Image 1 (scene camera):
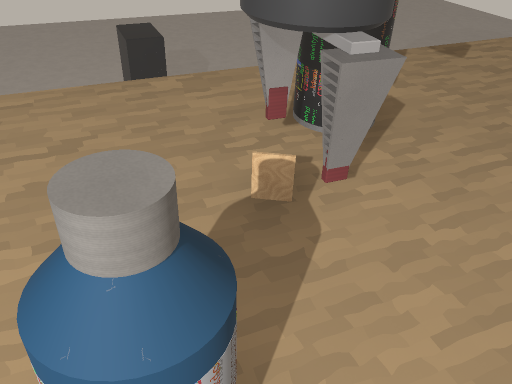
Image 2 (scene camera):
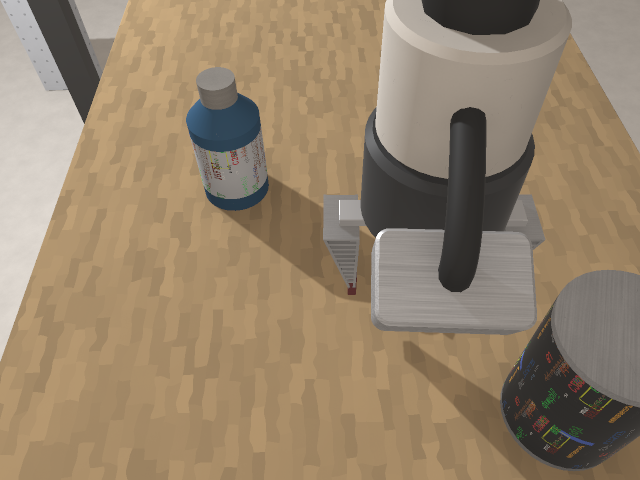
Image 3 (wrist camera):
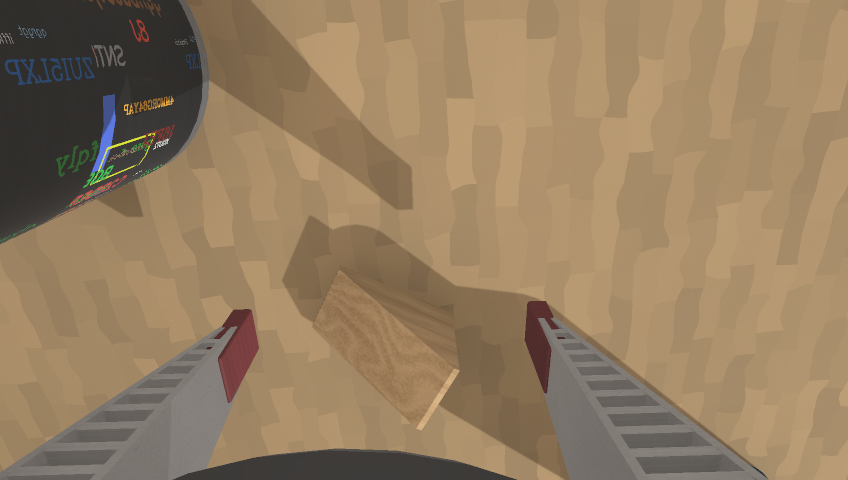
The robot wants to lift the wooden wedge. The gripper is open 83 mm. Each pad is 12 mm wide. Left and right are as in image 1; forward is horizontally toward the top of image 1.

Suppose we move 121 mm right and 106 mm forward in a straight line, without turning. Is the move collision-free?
No.
